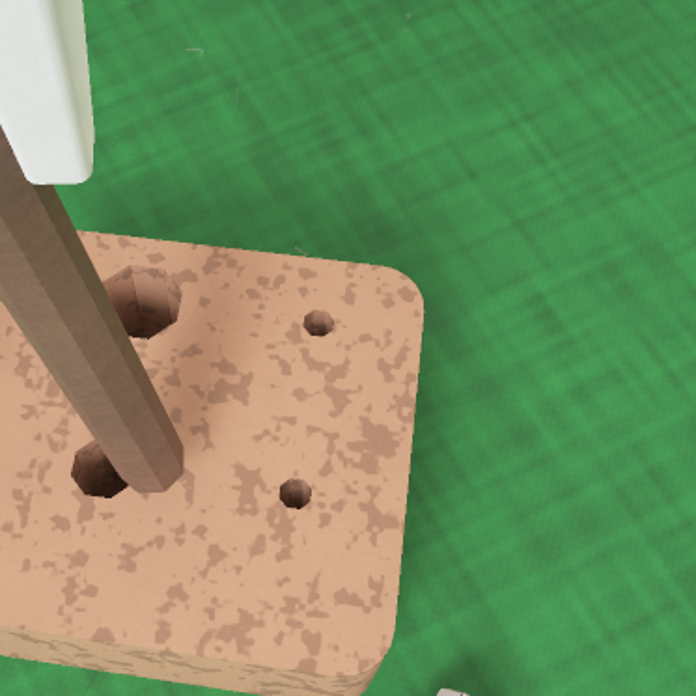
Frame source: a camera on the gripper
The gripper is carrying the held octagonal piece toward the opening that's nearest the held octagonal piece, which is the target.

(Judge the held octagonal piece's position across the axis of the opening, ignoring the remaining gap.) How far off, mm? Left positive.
-8 mm

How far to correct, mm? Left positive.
8 mm

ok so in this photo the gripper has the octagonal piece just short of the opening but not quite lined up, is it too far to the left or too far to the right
too far to the right

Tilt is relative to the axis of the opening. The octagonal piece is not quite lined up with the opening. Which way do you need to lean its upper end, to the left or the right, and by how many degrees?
To the right, 6.9°

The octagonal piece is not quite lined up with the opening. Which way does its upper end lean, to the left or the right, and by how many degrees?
To the left, 6.9°

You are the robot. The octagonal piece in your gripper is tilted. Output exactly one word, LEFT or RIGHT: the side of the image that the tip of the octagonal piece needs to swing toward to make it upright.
LEFT

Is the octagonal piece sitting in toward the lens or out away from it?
in

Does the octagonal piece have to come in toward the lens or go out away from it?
out

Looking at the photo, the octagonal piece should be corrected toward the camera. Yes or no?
No

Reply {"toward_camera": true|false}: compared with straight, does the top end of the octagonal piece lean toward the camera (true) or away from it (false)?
{"toward_camera": false}

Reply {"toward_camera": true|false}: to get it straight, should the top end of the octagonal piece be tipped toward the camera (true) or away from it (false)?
{"toward_camera": true}

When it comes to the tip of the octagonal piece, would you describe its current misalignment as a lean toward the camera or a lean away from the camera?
Toward
